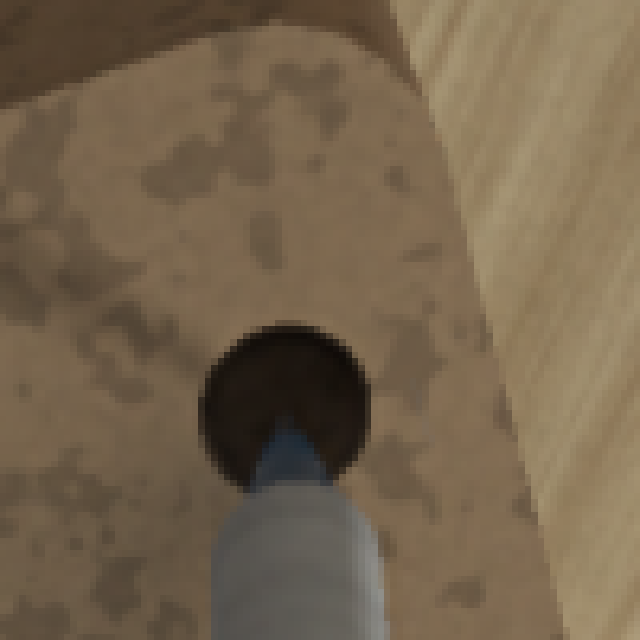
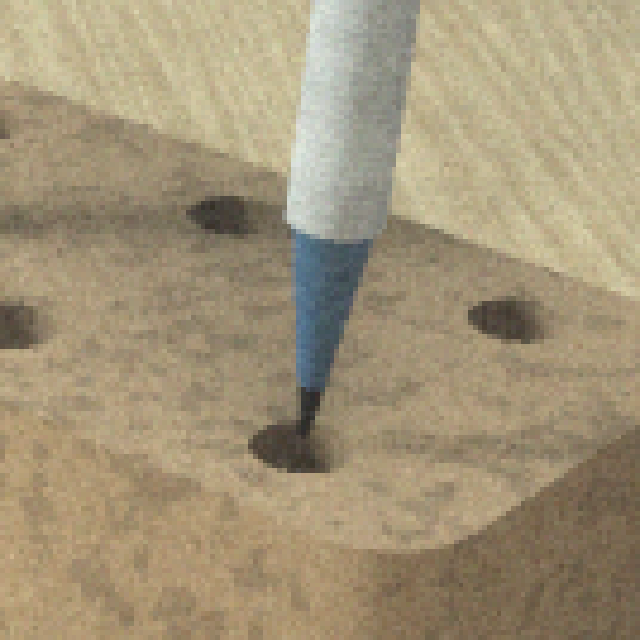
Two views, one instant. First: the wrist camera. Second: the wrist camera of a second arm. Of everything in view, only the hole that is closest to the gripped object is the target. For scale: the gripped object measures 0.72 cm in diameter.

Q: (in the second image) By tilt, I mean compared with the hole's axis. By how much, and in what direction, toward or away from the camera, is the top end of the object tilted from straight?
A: 2° away from the camera

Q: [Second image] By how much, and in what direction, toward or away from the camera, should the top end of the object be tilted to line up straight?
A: 2° toward the camera

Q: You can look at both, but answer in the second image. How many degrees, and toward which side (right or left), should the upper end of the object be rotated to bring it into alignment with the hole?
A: 3° to the left

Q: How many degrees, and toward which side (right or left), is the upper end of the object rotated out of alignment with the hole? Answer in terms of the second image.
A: 3° to the right

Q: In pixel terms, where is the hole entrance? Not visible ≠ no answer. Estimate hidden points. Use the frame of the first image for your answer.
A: (285, 413)

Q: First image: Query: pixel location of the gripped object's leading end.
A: (286, 421)

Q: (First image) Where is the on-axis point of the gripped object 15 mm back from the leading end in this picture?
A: (293, 550)

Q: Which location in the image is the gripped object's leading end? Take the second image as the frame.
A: (304, 434)

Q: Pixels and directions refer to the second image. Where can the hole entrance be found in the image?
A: (302, 447)

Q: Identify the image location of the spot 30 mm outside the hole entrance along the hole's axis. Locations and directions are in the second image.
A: (337, 52)

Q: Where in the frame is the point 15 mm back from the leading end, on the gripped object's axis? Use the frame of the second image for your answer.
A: (332, 243)

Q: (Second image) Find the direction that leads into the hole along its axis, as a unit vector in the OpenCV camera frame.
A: [-0.03, 0.78, 0.63]

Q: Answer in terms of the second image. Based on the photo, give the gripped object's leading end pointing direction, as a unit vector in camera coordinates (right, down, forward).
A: [-0.09, 0.79, 0.60]

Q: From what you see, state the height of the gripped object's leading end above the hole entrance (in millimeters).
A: 1.0

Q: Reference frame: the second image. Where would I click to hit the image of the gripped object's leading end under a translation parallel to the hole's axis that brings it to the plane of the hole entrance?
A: (303, 447)

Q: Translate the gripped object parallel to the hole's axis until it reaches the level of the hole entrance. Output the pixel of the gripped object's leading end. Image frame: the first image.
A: (284, 413)
